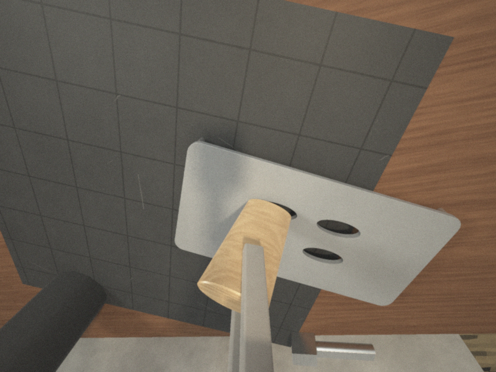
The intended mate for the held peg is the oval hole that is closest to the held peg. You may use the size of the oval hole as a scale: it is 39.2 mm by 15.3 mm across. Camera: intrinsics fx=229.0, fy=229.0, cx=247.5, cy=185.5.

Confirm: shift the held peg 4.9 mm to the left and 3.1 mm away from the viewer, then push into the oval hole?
Not yet. That move goes the wrong way. Tilt the held peg's rear end 11° to the right, pivoting on its tip. Shift the held peg 4.9 mm to the right and 3.1 mm away from the viewer. Then guide it straight in.

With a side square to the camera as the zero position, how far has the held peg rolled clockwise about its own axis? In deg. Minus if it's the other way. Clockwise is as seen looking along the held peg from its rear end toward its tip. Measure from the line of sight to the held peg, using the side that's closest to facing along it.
-2
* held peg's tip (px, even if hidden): (269, 209)
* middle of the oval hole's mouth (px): (275, 210)
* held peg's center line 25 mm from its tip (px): (262, 226)
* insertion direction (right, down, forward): [0.12, -0.46, 0.88]
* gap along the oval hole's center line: 3.6 mm
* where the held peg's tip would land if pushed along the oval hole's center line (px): (269, 207)
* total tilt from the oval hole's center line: 11°
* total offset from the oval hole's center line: 5.8 mm
